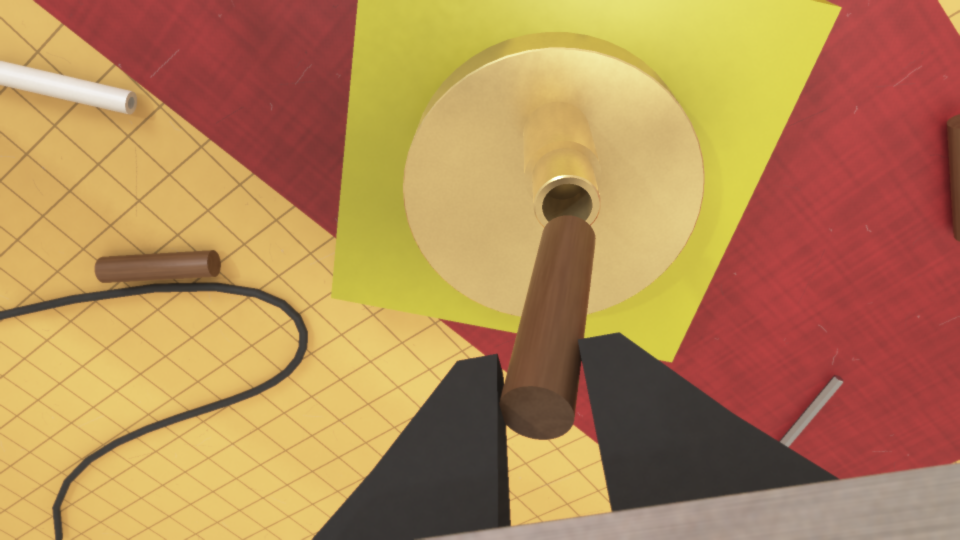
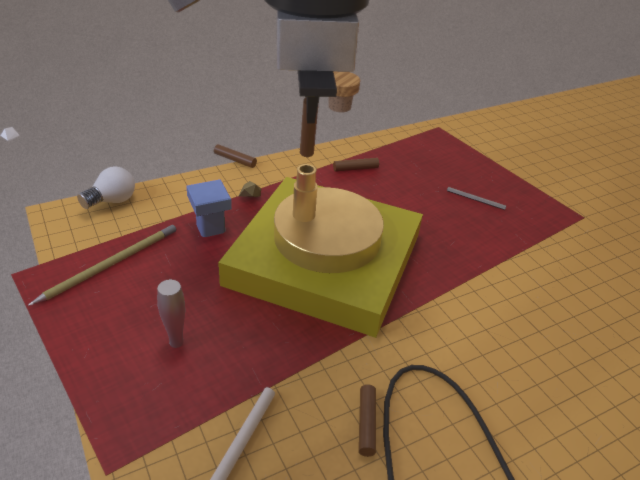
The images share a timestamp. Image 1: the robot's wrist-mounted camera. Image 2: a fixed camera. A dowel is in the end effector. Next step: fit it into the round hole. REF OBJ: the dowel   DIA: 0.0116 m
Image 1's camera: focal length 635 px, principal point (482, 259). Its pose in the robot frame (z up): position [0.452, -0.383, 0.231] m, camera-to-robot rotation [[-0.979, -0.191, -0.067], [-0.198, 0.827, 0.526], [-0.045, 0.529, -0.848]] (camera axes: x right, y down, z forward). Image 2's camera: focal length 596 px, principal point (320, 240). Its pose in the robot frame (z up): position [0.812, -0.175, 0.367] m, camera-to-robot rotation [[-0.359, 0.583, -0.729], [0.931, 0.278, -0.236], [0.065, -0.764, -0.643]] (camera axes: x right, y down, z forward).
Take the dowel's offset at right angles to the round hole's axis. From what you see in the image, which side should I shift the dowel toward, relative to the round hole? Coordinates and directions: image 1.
The right
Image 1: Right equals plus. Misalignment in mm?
-0.7 mm
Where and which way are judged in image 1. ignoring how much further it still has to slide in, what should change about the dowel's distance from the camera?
make it farther
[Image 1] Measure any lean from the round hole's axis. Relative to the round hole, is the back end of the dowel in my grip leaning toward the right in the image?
No
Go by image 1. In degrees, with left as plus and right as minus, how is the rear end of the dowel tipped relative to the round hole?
+10°
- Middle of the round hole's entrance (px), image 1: (567, 206)
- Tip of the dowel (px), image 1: (568, 238)
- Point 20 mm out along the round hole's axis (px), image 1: (573, 249)
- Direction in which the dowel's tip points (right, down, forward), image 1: [0.21, -0.55, 0.81]
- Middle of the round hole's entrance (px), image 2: (306, 169)
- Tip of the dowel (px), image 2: (306, 152)
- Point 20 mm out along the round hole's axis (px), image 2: (308, 148)
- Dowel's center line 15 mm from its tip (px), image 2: (308, 138)
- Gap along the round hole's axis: 16.4 mm
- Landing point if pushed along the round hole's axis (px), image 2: (305, 169)
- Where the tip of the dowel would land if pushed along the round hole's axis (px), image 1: (563, 204)
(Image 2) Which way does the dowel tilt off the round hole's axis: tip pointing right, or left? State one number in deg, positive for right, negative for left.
-1
